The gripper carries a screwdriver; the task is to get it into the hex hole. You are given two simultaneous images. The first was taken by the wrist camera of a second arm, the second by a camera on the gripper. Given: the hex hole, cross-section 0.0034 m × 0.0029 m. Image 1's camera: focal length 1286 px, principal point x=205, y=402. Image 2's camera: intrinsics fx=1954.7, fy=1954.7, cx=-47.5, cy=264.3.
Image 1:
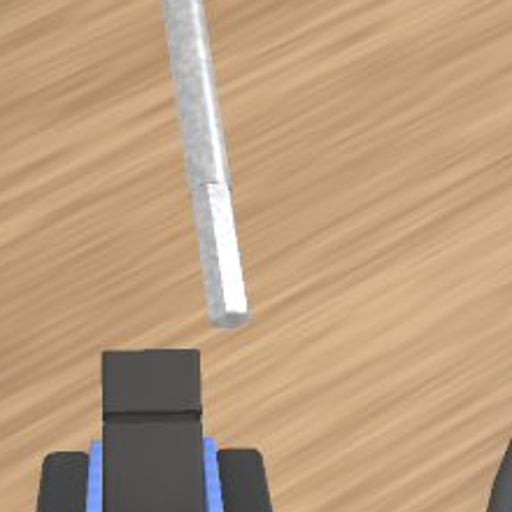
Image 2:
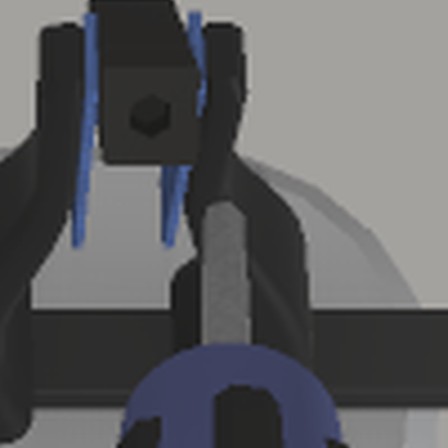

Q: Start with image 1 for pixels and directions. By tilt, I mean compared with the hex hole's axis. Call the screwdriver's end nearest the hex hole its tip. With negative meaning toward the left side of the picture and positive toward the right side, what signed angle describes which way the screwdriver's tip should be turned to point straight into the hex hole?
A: -5.6°
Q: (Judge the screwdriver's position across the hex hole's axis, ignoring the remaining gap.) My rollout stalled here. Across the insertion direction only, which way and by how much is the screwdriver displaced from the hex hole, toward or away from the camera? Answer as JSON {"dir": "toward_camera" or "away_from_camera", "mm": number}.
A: {"dir": "toward_camera", "mm": 7.7}
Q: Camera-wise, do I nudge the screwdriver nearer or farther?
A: farther
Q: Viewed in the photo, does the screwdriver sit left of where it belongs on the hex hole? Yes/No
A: No
